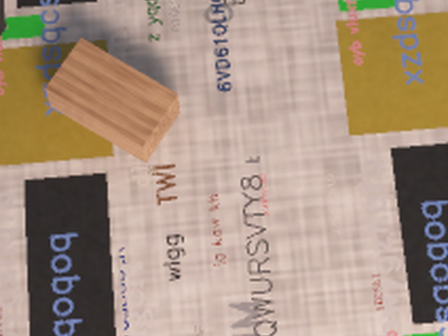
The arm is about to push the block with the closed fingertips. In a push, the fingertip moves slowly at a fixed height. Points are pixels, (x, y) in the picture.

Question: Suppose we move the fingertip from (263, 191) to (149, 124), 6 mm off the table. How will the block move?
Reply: It slides along with almost no turn.
